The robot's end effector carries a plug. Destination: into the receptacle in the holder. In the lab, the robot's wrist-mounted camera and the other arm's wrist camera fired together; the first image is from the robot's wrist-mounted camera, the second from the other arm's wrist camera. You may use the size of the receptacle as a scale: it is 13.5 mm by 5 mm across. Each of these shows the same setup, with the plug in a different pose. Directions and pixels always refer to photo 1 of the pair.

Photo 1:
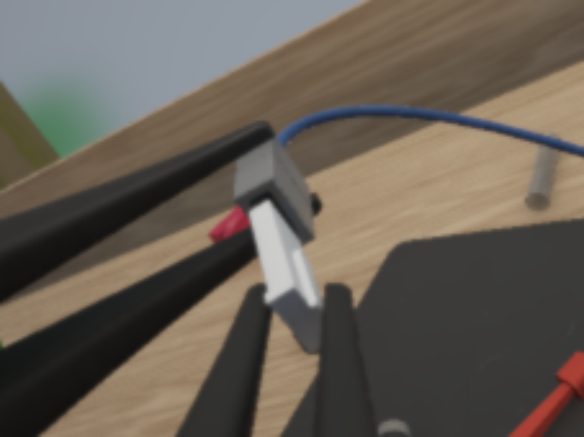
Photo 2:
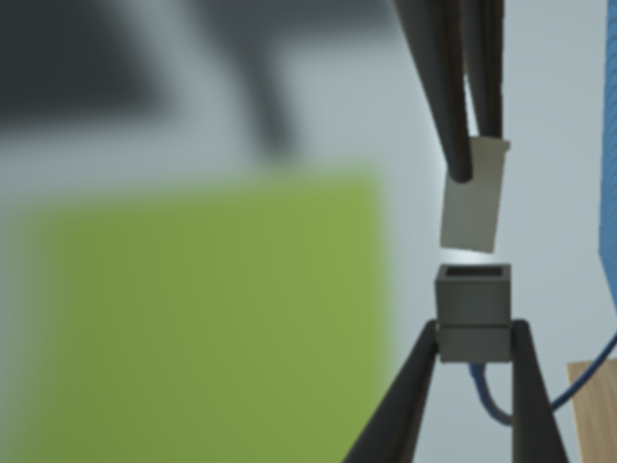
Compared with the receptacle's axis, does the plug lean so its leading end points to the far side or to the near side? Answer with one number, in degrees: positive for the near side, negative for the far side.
3.3
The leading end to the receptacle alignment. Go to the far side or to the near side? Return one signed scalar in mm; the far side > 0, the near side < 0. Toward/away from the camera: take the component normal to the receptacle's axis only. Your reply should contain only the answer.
2
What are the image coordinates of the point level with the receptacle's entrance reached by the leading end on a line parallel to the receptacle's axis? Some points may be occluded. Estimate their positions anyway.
(274, 212)

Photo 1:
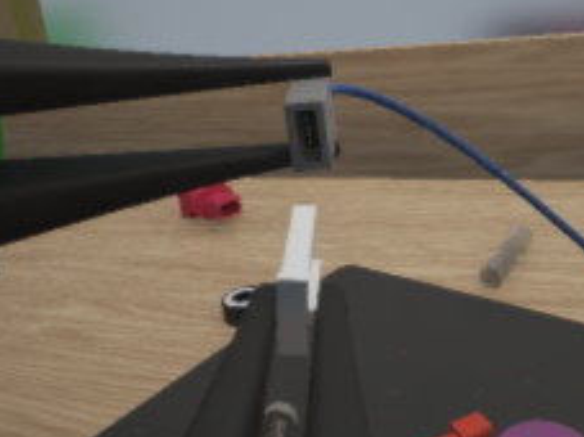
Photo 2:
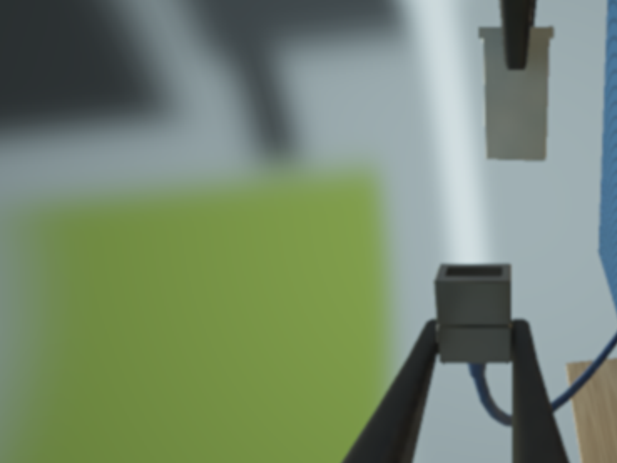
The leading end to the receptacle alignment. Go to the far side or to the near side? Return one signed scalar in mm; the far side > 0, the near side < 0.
-10
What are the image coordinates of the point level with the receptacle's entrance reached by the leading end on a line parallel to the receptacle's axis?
(314, 175)

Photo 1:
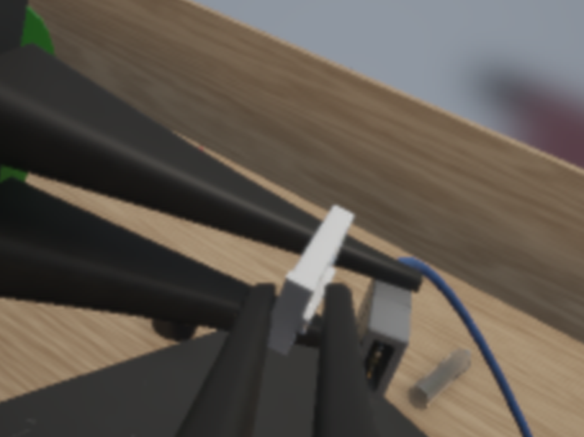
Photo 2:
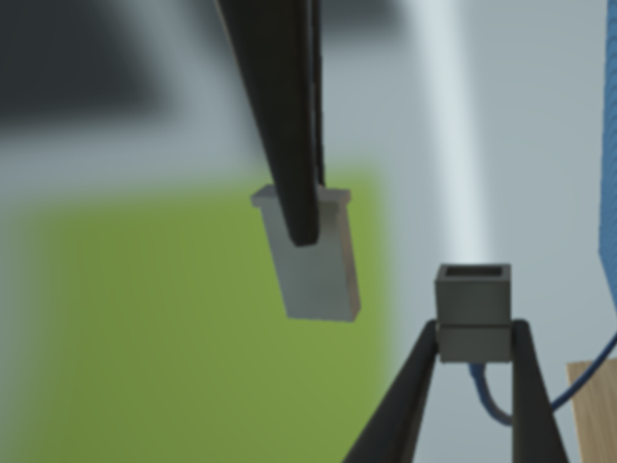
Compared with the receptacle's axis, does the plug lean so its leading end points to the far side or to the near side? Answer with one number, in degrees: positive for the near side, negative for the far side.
1.7
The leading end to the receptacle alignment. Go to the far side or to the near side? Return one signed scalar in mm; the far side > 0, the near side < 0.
30
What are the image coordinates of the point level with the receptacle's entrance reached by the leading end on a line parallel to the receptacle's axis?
(334, 232)

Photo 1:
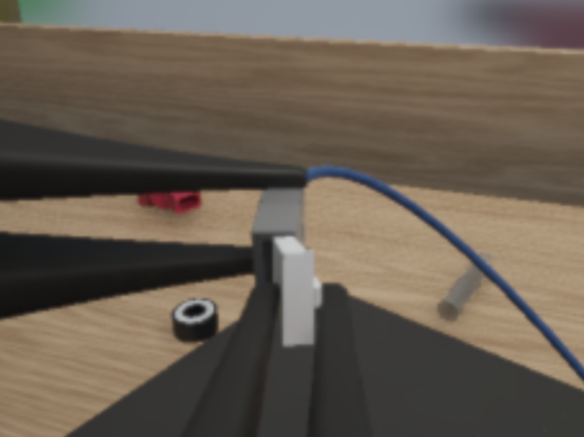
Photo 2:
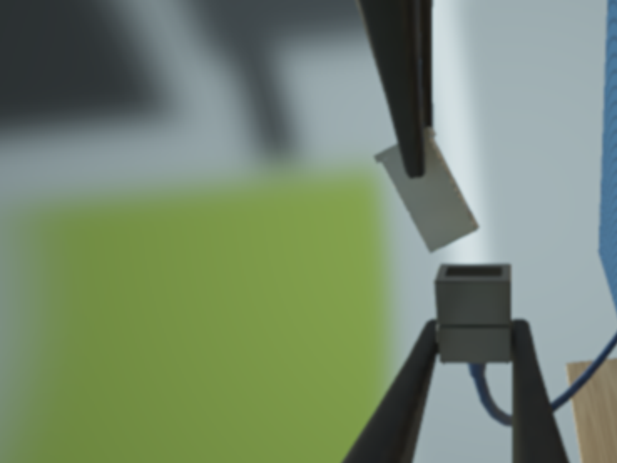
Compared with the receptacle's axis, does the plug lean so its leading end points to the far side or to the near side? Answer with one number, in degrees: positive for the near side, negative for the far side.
-28.6
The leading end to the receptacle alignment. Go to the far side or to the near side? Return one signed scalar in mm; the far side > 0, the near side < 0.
5
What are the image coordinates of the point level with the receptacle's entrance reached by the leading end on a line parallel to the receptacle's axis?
(286, 249)
